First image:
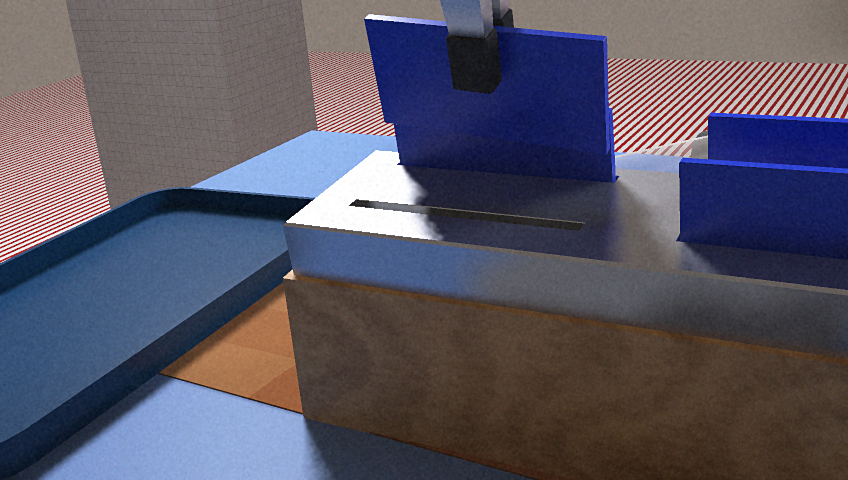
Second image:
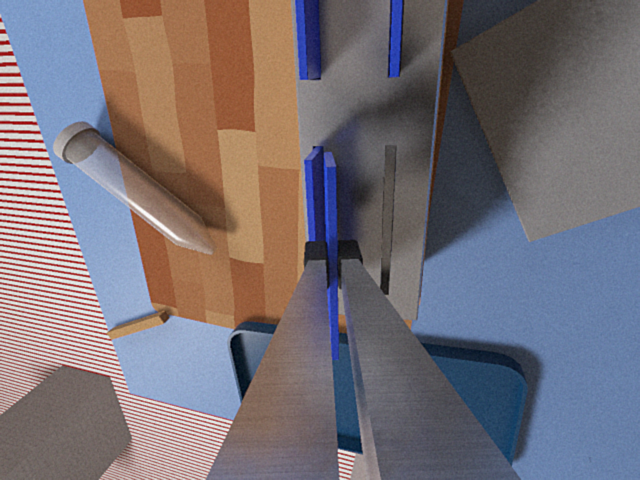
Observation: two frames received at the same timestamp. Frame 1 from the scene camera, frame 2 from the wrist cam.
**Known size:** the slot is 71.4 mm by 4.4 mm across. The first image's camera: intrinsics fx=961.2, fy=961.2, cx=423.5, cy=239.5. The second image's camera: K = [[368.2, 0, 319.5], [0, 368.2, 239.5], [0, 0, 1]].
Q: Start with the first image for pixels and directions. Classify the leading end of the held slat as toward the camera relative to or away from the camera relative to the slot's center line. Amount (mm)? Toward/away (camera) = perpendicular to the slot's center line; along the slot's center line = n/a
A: 20.7 mm away
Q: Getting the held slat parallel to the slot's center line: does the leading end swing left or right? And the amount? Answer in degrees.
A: 0.6° left
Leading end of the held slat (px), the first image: [491, 135]
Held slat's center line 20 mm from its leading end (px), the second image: [331, 255]
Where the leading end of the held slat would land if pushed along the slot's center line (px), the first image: [496, 178]
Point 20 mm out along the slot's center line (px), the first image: [451, 147]
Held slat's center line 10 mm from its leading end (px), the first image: [488, 106]
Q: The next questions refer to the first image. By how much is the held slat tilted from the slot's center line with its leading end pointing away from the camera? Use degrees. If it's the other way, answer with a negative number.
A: 11.9
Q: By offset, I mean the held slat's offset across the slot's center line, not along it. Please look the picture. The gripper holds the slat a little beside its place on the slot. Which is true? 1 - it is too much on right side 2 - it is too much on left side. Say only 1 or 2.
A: 1
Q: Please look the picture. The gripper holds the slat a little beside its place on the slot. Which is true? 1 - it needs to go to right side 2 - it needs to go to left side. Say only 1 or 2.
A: 2
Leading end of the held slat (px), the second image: [329, 237]
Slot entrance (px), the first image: [460, 213]
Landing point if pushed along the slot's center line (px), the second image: [334, 224]
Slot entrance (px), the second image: [387, 227]
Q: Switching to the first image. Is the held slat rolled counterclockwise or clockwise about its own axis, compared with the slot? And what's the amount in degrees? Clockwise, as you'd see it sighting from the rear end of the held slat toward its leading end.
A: 0.0°
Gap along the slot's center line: 13.9 mm
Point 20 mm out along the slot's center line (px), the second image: [386, 247]
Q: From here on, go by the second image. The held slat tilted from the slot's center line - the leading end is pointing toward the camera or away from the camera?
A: Away
